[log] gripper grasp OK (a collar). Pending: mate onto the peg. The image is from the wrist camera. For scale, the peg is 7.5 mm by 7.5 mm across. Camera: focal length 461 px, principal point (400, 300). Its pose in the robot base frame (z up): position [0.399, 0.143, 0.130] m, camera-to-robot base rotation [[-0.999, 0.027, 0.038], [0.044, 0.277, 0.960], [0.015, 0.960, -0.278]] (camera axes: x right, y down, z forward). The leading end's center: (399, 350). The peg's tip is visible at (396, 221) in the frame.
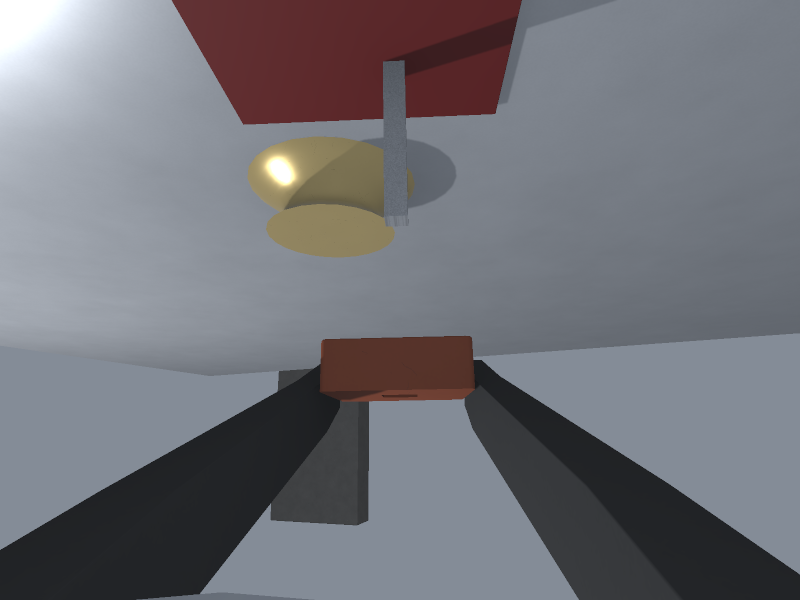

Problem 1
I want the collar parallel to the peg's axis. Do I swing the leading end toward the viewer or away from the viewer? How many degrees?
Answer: 0 degrees
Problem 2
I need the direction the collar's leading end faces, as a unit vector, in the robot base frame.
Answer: [0.00, 0.00, -1.00]
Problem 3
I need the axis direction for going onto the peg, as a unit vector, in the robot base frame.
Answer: [0.00, 0.00, -1.00]
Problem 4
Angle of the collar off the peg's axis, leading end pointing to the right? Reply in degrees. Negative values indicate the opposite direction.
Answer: 0
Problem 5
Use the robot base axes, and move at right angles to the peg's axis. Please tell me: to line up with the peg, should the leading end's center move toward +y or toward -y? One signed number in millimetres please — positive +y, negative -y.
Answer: 1.0
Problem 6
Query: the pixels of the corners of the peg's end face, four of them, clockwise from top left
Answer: (383, 216), (407, 215), (408, 225), (385, 226)
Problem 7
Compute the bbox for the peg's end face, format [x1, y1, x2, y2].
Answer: [383, 215, 408, 226]
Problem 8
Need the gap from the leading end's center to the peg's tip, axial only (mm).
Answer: 42.3 mm
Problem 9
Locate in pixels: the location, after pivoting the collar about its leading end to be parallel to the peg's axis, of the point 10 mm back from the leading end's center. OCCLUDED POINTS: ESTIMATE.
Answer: (399, 384)
